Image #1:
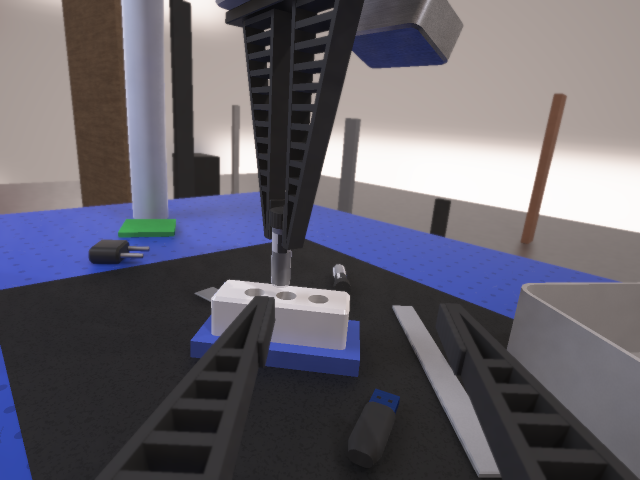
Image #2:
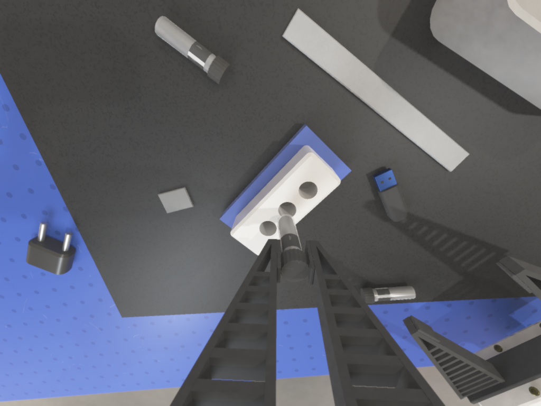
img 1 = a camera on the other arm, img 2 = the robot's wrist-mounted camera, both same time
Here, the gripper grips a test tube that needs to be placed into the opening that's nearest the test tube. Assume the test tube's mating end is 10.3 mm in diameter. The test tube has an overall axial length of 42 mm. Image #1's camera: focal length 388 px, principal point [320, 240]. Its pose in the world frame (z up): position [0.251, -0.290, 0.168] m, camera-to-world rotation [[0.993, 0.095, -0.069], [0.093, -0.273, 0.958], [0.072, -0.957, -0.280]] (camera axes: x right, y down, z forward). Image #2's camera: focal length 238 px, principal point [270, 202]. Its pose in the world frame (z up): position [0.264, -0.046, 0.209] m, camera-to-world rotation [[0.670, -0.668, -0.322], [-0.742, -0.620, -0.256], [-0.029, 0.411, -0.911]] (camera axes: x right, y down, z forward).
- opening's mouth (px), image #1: [286, 295]
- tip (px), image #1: [280, 284]
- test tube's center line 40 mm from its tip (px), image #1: [282, 214]
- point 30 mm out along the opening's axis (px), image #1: [289, 244]
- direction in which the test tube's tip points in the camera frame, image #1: [-0.07, 0.93, 0.37]
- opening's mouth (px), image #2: [287, 210]
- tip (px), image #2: [285, 220]
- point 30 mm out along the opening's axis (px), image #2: [289, 236]
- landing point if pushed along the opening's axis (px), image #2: [285, 215]
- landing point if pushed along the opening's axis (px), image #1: [280, 296]
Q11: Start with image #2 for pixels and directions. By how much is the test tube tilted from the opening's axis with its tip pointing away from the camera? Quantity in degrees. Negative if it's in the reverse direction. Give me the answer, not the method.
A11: -3.8
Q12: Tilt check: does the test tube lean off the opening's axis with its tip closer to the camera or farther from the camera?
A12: closer
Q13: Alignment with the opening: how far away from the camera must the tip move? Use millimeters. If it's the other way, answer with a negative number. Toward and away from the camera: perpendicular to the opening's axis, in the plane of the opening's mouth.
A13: -3
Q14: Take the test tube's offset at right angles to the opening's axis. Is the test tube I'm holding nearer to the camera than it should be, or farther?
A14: It's farther than it should be.
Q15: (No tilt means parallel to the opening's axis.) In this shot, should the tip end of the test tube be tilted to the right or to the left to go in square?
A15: It should be tilted to the right.
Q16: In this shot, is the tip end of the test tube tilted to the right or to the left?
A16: It's tilted to the left.
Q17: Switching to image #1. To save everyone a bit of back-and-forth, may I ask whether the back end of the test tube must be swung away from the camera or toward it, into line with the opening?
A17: Away
